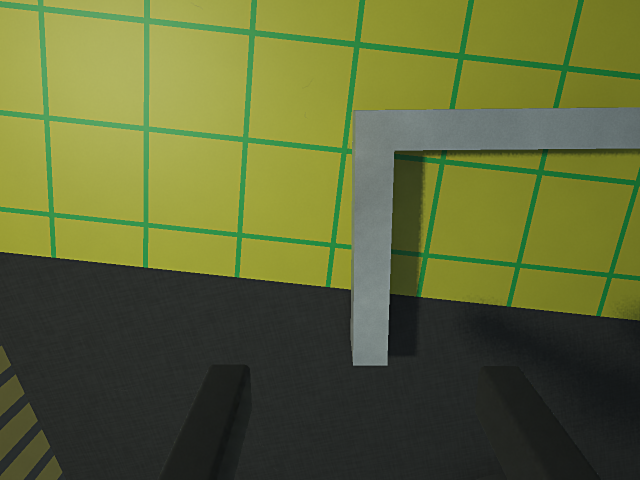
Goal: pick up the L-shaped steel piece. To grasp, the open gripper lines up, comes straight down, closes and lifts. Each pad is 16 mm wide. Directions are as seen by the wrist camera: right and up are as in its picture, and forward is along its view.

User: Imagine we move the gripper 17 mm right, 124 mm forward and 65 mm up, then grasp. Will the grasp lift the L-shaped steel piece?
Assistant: No
